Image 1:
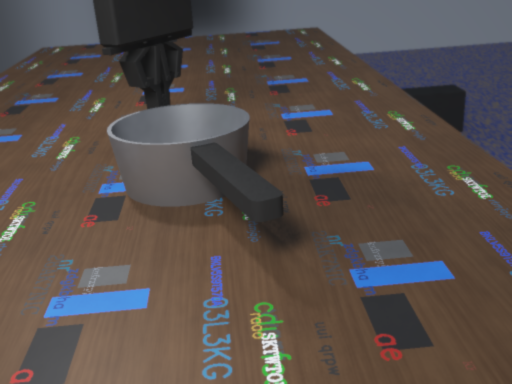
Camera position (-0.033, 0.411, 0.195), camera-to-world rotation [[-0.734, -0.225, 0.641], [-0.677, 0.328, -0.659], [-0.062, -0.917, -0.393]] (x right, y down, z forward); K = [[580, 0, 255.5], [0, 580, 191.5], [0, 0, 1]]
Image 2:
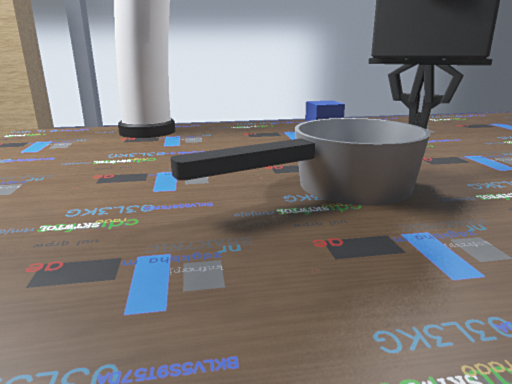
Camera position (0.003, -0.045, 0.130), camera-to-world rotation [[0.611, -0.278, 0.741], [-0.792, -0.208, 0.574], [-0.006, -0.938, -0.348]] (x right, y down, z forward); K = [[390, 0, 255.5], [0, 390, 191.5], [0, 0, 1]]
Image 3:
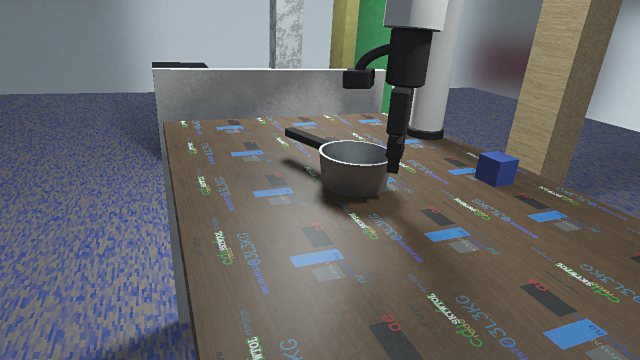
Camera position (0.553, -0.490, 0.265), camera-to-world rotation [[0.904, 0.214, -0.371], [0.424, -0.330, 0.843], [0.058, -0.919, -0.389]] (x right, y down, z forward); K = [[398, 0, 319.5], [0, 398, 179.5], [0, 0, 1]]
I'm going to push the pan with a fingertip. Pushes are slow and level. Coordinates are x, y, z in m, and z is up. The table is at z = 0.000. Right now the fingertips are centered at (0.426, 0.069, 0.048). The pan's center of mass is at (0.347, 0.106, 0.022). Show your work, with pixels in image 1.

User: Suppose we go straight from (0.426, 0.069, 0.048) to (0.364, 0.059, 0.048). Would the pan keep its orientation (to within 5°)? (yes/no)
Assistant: Center of mass: (186, 161)
Path: (159, 110) to (209, 117)
Looking along the push, its line passes 0.049 m left of the center of mass.
Pushing on the left turns it clockwise.
Answer: no
